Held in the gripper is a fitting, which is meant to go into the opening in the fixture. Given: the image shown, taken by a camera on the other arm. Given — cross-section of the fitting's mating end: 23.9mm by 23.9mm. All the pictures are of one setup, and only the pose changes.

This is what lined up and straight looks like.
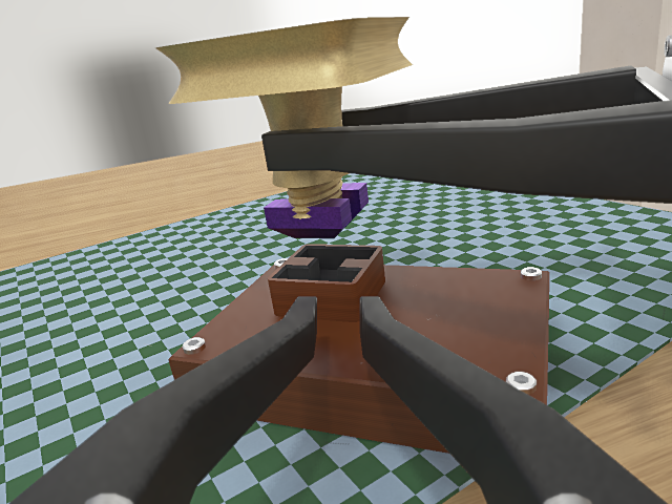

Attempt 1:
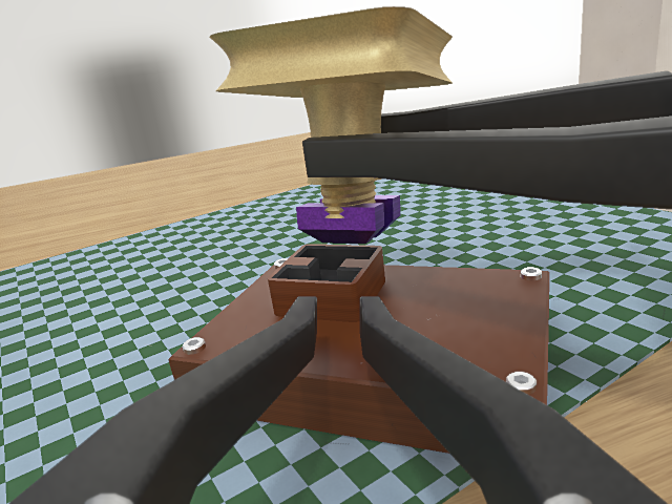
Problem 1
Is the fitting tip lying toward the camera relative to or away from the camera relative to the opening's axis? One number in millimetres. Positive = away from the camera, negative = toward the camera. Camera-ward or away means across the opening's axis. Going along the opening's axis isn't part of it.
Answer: -4.3

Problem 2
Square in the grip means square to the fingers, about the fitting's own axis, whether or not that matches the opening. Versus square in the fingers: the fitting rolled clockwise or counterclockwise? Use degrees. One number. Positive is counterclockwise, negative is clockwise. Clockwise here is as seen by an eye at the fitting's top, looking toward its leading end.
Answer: -1.3

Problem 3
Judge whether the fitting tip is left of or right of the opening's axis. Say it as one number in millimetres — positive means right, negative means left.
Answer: 8.8

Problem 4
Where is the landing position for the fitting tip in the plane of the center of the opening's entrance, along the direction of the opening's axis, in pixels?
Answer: (355, 263)

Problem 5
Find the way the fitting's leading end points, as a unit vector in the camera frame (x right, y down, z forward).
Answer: [0.06, 0.97, 0.24]

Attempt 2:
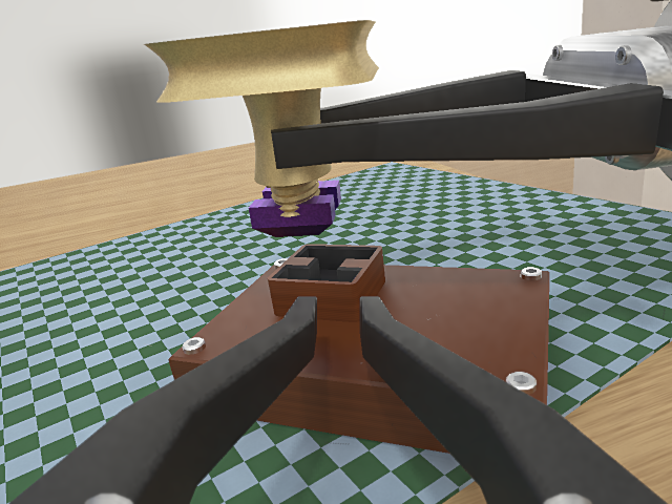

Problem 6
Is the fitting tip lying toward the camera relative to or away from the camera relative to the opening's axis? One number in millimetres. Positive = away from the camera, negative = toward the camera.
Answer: 3.2

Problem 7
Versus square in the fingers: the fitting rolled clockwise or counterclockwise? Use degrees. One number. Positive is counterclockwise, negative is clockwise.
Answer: -13.8

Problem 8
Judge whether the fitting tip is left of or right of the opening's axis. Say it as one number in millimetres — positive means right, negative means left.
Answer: -6.4

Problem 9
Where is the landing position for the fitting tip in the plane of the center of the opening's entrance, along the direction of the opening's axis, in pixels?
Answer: (306, 261)

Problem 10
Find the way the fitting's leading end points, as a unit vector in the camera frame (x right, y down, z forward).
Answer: [0.10, 0.91, 0.40]

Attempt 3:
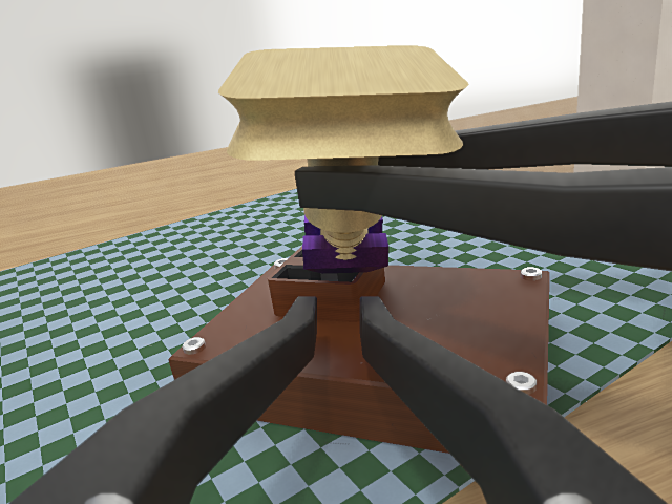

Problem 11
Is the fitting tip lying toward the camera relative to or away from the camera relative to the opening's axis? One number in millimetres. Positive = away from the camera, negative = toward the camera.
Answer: -5.5

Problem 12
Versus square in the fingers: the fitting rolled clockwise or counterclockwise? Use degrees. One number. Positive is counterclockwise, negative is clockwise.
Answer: 26.4

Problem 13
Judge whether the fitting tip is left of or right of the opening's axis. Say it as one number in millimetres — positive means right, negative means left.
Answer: 5.6

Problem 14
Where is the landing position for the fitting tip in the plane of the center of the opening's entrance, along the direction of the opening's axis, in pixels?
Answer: (345, 266)

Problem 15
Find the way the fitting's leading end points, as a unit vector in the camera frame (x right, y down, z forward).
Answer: [0.02, 0.85, 0.52]

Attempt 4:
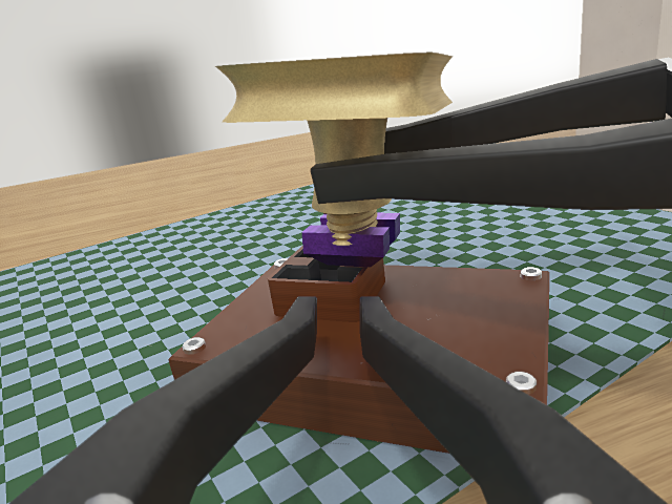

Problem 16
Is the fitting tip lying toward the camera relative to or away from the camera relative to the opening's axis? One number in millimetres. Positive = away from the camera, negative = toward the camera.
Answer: -4.7

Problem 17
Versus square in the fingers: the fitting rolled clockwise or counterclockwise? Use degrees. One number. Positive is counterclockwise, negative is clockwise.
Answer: -0.4

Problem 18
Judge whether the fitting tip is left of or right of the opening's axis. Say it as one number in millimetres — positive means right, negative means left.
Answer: 8.8

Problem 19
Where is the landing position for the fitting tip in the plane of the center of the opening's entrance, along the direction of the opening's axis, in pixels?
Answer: (355, 264)

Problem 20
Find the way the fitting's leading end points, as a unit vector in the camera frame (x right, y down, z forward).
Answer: [0.05, 0.94, 0.33]

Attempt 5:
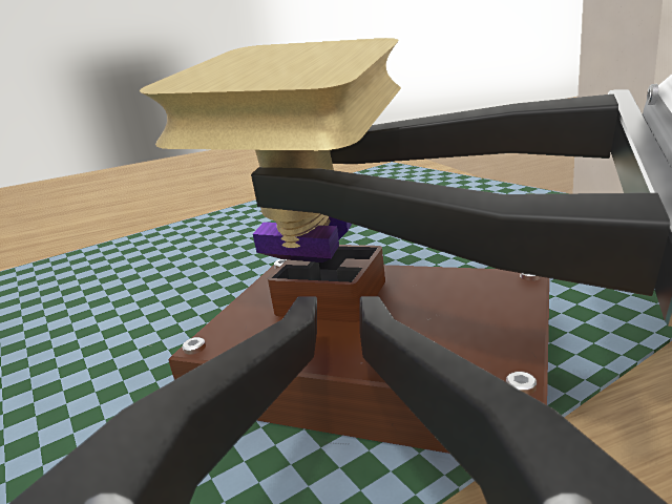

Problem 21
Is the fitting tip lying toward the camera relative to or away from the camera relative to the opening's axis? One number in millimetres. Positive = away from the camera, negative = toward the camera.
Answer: 1.9

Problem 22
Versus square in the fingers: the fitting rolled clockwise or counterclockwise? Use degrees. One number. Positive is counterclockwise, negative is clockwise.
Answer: 0.0

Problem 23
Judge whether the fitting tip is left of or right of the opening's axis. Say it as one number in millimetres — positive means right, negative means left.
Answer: -4.8

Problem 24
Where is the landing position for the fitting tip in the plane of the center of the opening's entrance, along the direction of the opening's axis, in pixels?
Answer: (311, 262)

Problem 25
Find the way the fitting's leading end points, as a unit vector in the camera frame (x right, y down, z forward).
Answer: [0.10, 0.85, 0.52]

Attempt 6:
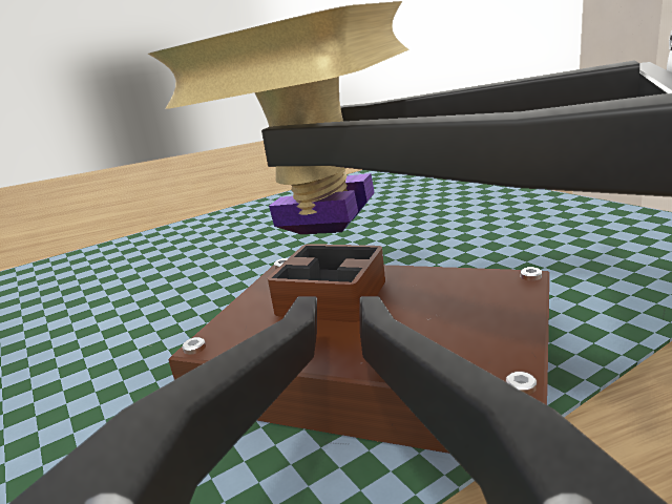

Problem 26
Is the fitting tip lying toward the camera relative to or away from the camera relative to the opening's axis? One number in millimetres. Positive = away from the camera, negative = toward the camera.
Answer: -0.9

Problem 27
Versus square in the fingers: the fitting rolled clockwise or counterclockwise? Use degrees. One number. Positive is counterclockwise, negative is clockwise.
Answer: -0.1

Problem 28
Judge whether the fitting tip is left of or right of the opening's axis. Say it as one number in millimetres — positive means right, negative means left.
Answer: 2.5

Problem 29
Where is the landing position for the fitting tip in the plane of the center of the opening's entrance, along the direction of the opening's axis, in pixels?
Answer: (334, 262)

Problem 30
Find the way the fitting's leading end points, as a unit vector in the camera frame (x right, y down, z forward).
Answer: [0.20, 0.90, 0.39]

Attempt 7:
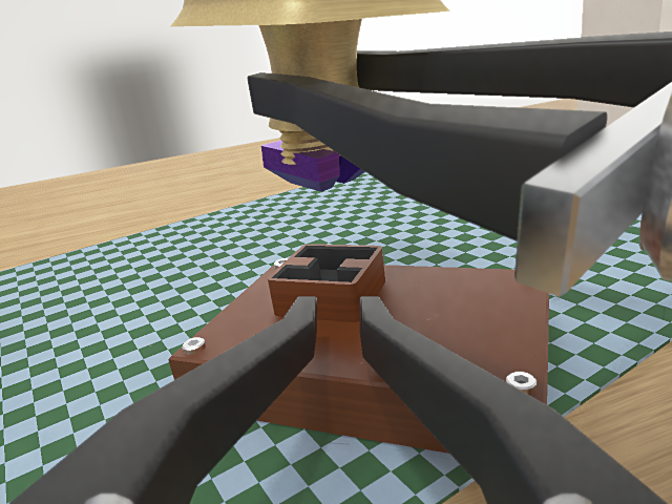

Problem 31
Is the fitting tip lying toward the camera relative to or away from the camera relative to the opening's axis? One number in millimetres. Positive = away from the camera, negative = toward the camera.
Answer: -0.9

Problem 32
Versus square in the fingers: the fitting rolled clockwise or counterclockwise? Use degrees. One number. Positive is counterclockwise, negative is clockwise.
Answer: -0.2

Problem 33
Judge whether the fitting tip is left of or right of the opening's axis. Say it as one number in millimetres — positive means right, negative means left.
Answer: 2.1

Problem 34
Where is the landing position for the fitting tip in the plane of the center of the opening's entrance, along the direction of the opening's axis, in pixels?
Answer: (333, 262)

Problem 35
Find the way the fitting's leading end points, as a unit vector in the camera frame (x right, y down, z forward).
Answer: [0.05, 0.90, 0.44]
